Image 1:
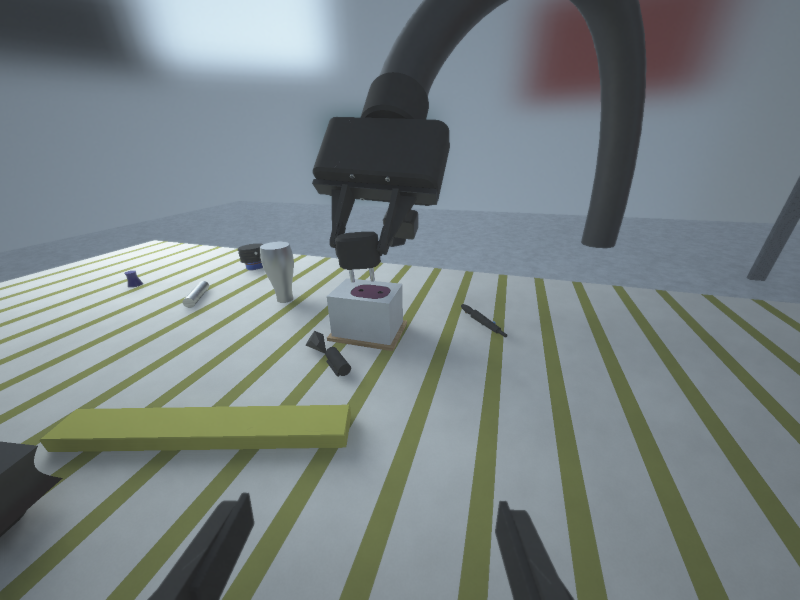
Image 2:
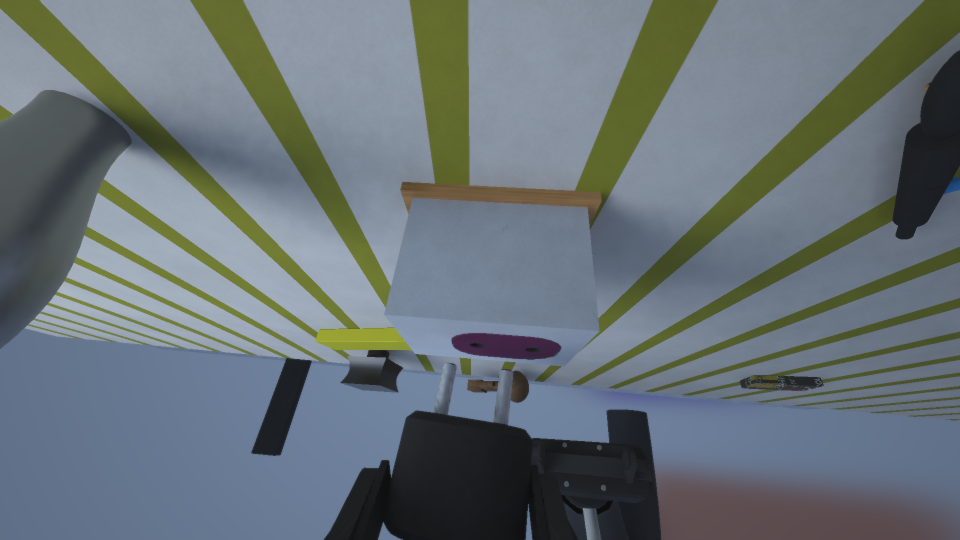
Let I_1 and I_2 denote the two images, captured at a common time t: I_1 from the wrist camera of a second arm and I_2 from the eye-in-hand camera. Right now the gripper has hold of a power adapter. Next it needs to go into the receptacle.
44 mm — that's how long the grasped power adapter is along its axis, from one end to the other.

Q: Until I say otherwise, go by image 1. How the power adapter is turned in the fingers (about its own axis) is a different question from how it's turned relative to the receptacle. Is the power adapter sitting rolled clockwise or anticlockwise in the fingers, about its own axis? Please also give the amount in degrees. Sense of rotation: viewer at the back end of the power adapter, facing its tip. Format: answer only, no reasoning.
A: 13° anticlockwise

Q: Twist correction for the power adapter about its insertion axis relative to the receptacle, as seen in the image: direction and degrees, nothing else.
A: clockwise 13°

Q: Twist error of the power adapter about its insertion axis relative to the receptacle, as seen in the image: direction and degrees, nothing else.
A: counterclockwise 13°

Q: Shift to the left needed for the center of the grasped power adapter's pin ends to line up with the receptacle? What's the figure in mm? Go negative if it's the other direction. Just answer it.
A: -6.7

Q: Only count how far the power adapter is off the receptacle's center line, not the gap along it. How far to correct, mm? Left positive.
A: -6.7 mm

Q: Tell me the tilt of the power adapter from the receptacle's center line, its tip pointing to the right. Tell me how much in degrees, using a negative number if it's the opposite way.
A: 4

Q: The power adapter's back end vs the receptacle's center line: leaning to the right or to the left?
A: left

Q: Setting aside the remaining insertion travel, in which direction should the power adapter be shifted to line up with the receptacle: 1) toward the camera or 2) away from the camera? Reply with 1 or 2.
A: 1

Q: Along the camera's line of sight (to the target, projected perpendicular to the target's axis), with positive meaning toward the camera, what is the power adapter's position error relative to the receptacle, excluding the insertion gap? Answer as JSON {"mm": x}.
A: {"mm": -6.3}

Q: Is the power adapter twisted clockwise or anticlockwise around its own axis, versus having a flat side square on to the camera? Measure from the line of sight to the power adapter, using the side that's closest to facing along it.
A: clockwise

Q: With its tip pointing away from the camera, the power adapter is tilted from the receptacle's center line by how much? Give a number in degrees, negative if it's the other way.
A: -1

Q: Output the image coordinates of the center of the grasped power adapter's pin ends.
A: (362, 281)

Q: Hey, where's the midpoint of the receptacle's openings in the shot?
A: (370, 291)

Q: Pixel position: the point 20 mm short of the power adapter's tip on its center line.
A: (359, 261)

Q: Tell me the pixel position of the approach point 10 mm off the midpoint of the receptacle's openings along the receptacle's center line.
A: (370, 281)

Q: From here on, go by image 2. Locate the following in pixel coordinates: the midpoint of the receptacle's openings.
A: (505, 347)

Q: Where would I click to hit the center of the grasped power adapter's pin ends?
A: (477, 366)

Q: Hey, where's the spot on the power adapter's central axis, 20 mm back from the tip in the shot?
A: (467, 435)

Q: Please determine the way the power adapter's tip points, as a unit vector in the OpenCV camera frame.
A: [0.16, -0.87, 0.47]

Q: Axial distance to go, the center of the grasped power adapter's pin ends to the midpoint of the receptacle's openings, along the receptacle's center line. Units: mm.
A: 7.8 mm

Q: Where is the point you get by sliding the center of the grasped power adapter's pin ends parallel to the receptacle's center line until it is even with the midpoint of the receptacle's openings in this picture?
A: (480, 343)

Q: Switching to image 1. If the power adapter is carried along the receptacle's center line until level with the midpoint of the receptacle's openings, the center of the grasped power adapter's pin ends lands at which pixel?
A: (363, 289)
